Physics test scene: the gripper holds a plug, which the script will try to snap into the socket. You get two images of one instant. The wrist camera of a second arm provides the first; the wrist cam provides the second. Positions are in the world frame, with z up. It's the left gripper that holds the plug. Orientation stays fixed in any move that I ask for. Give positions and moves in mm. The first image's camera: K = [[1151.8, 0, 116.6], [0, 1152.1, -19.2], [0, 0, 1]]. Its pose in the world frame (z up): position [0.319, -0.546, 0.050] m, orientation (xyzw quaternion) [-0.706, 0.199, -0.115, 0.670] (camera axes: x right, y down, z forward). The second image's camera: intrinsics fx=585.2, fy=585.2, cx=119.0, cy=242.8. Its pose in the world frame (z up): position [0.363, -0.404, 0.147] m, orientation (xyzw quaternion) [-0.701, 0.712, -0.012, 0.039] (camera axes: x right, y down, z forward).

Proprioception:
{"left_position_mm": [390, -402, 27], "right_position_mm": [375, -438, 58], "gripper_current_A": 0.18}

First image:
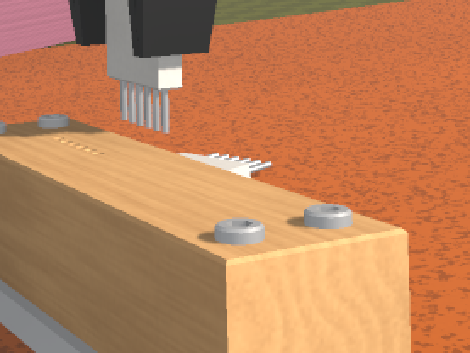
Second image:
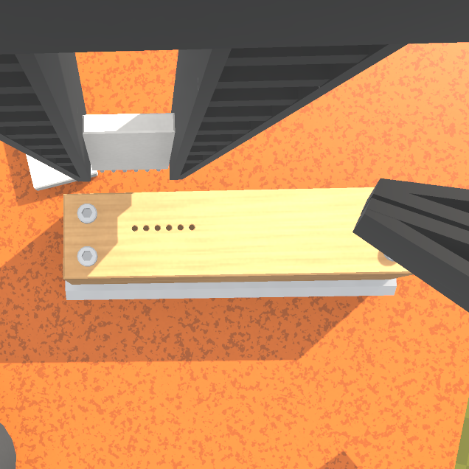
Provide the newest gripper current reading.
0.18 A

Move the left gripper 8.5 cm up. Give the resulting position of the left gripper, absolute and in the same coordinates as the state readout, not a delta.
[390, -402, 112]
